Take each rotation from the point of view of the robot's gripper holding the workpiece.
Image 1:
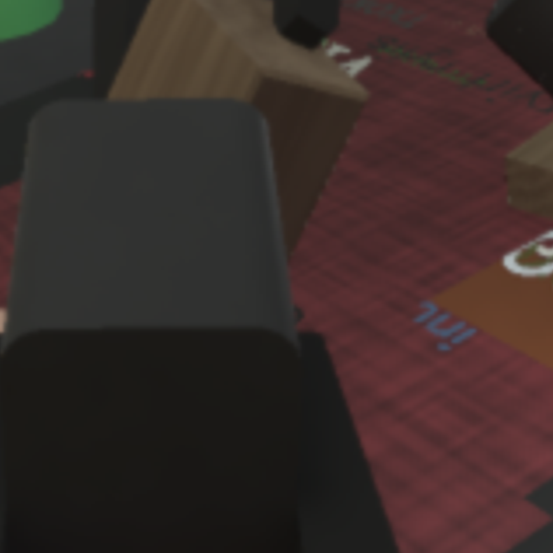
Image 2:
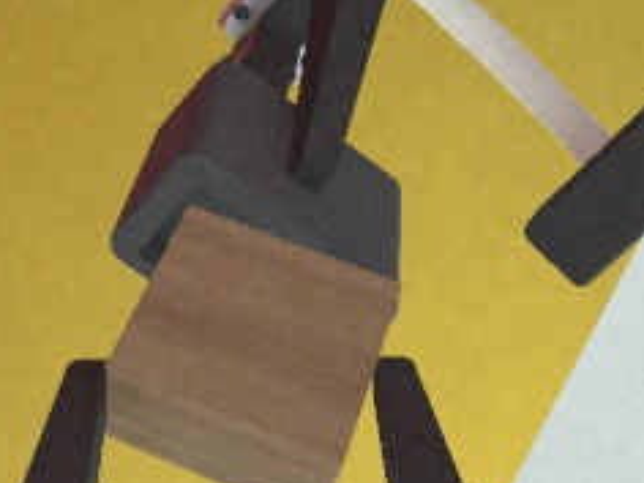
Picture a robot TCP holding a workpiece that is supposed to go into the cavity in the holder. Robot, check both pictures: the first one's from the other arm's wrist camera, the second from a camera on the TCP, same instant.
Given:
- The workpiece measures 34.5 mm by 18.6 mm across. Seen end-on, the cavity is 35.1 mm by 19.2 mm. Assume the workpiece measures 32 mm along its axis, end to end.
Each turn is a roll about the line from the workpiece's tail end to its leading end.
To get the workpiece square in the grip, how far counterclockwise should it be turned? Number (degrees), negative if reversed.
7
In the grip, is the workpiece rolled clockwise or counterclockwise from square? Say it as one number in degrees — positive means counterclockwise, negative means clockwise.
-7
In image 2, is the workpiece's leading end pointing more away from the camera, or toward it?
away
